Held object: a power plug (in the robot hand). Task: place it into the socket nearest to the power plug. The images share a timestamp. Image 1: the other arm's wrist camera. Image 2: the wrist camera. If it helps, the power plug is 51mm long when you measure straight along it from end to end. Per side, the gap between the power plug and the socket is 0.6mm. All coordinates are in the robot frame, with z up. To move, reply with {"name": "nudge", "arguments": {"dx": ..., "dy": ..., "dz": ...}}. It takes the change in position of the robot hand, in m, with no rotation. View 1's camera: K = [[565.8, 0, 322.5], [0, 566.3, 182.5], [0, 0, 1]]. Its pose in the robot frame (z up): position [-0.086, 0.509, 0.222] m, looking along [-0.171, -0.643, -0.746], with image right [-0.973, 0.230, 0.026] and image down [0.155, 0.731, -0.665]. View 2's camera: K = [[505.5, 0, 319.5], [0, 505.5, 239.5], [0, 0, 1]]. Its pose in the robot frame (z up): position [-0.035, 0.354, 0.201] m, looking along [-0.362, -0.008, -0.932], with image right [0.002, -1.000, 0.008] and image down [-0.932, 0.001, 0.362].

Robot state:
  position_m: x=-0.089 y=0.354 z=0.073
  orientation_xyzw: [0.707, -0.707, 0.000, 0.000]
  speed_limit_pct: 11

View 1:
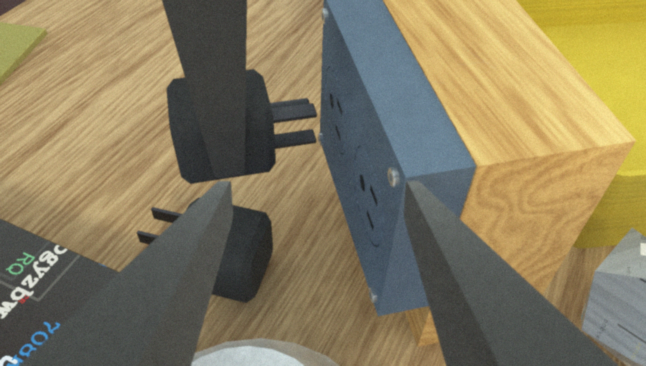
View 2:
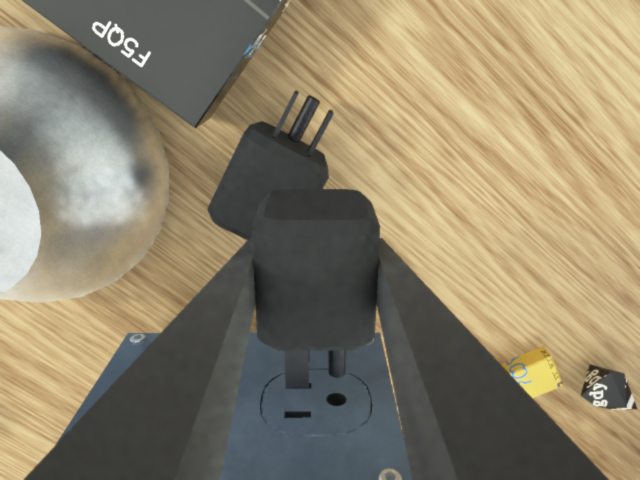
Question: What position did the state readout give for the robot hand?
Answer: x=-0.089 y=0.354 z=0.073

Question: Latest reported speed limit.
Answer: 11%
